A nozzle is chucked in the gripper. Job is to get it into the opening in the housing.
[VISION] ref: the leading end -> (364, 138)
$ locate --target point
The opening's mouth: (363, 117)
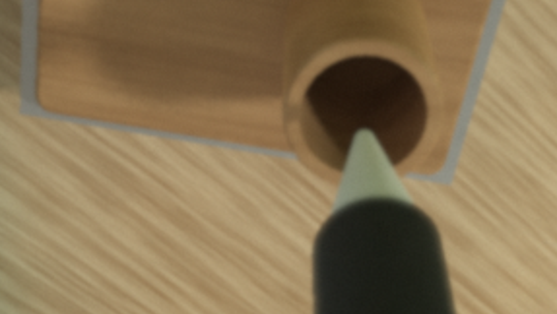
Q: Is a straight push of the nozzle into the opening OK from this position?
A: Yes. It's lined up and straight, so slide it straight in.

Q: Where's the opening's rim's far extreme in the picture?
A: (368, 174)

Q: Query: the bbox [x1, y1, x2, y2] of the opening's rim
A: [299, 54, 427, 175]

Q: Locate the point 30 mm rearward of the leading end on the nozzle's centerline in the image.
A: (380, 282)

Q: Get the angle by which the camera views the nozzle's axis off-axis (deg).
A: 26°

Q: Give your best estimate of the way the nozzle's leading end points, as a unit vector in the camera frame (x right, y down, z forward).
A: [-0.01, -0.63, 0.78]

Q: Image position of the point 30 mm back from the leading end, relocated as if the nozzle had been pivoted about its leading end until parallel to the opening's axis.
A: (378, 284)

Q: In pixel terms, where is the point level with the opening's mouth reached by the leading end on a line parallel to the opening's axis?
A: (361, 109)

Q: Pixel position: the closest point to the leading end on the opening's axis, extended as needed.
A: (366, 146)
